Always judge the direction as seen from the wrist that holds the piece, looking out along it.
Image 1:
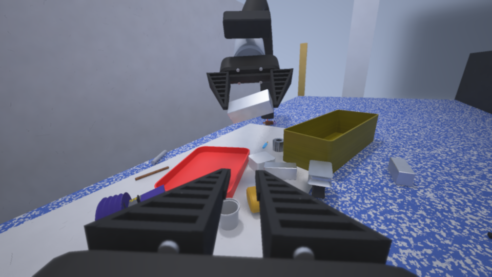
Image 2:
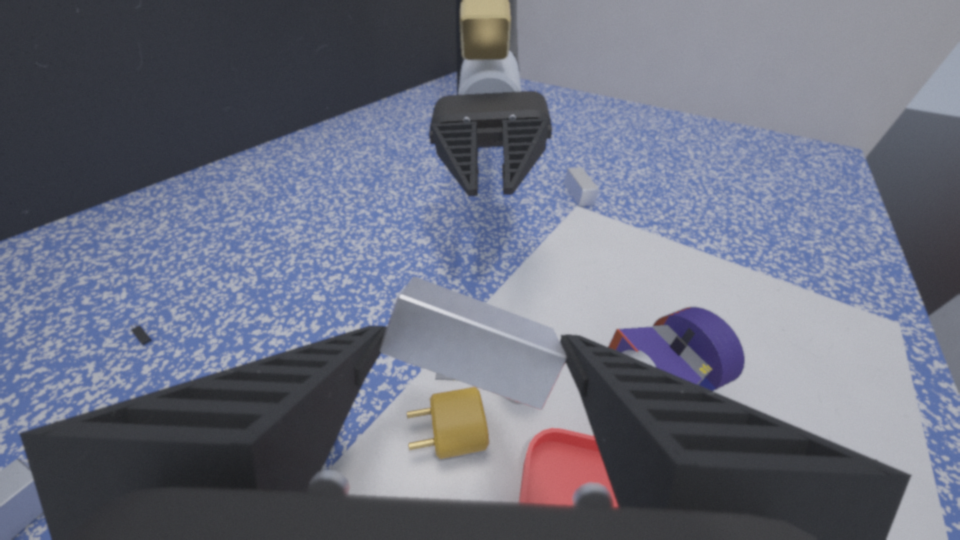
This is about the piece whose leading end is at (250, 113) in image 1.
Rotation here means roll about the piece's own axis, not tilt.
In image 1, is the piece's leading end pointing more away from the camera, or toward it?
toward
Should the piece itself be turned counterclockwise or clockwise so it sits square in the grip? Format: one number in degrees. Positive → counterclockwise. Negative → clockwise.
19
